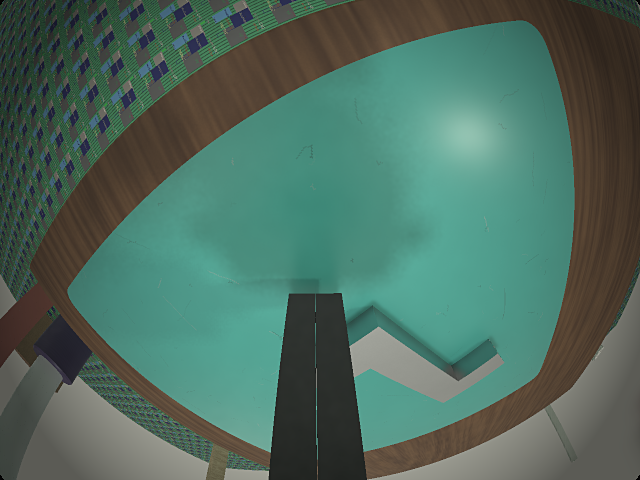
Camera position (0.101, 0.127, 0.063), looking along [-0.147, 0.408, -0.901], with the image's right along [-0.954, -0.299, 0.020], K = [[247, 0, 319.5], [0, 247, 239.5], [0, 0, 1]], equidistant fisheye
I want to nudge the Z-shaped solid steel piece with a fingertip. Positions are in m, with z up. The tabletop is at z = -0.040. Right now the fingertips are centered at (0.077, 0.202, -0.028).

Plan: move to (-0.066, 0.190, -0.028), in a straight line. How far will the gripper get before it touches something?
About 0.021 m

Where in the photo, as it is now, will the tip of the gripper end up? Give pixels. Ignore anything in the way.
(512, 321)

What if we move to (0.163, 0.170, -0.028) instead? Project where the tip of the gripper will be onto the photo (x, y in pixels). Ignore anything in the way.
(152, 197)

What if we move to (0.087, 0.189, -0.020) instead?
(301, 290)

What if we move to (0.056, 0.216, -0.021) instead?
(347, 340)

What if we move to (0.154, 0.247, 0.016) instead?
(138, 382)

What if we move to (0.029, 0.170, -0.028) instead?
(430, 273)
